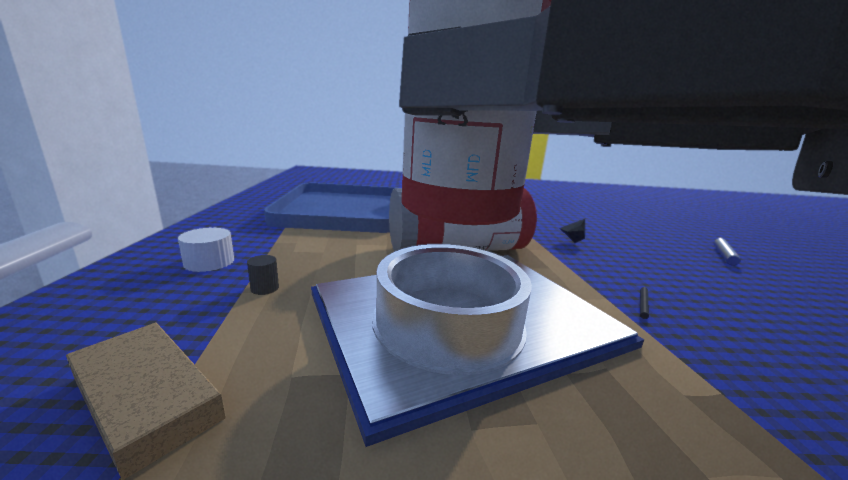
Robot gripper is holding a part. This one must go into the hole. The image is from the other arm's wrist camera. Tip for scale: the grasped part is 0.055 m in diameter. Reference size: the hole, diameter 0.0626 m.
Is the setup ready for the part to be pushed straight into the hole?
Yes. It's lined up and straight, so slide it straight in.

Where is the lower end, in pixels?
(459, 208)

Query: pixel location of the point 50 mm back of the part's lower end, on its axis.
(471, 93)

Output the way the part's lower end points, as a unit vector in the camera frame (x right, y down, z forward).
[-0.06, 0.93, 0.36]

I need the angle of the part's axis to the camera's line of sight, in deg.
75°

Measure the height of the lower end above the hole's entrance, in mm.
33.6 mm

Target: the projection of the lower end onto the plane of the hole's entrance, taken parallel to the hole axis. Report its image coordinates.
(452, 272)

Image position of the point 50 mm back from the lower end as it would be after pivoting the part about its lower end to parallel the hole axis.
(471, 93)
